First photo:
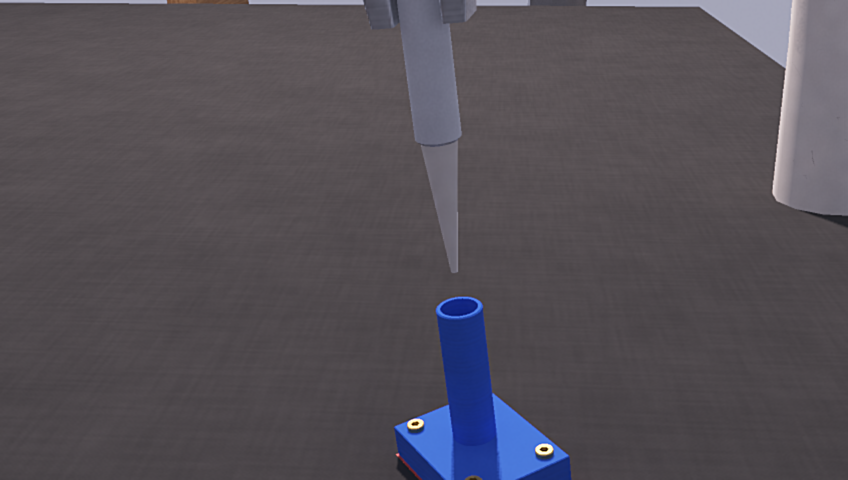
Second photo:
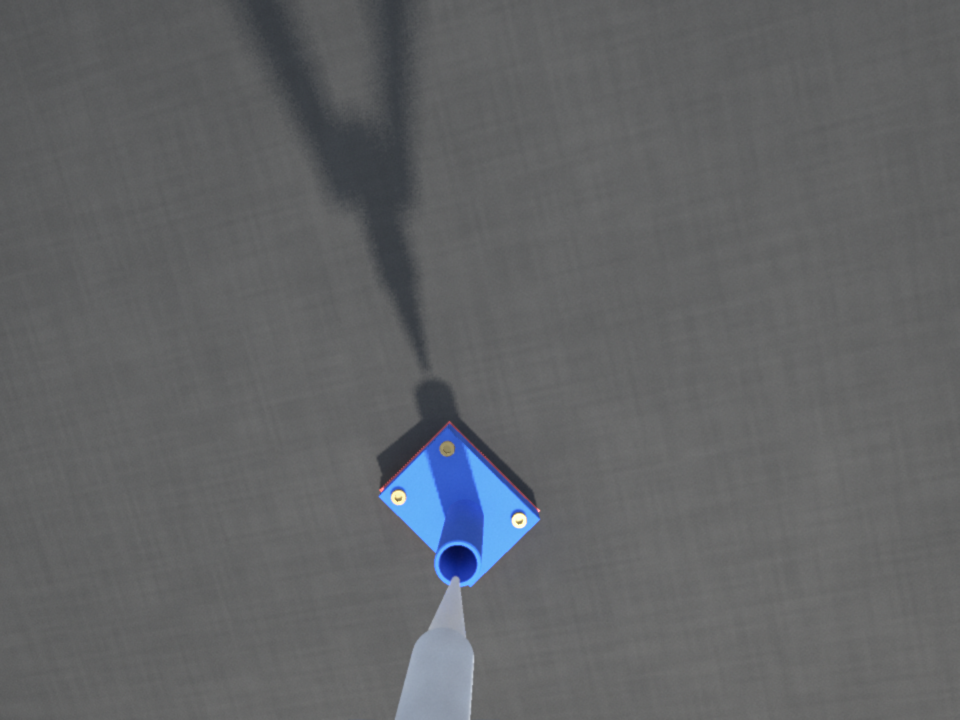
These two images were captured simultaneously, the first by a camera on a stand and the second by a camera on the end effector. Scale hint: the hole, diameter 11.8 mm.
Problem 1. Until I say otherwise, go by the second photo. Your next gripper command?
It's lined up and straight, so guide it straight in.
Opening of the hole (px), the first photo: (459, 307)
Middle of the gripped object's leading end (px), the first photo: (454, 271)
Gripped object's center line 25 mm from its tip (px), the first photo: (445, 194)
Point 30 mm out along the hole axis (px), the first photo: (448, 217)
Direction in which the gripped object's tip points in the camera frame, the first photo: [0.12, 0.91, 0.40]
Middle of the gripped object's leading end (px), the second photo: (455, 580)
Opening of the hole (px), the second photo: (457, 563)
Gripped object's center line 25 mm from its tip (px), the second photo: (449, 620)
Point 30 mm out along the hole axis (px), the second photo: (451, 607)
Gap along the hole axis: 12.2 mm
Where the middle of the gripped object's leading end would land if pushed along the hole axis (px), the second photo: (458, 564)
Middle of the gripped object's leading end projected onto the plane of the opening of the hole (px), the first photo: (458, 307)
